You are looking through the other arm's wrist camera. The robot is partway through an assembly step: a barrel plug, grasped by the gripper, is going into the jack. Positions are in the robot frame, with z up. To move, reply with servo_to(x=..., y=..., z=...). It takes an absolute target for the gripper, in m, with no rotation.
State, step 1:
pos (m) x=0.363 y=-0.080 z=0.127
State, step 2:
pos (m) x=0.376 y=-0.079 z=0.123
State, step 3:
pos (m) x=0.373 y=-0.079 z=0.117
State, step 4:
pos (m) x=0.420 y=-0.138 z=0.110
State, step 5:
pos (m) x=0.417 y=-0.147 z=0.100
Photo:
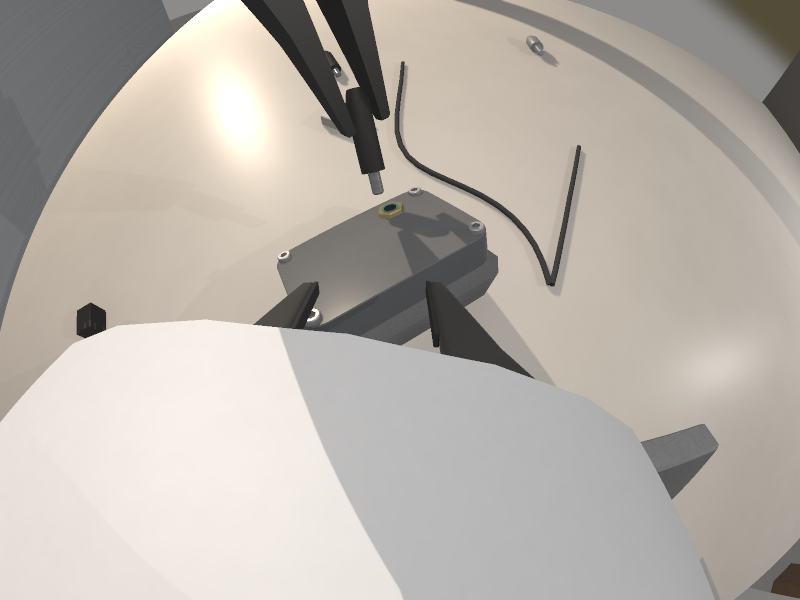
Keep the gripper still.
servo_to(x=0.417, y=-0.147, z=0.100)
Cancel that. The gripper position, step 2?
x=0.376 y=-0.079 z=0.123
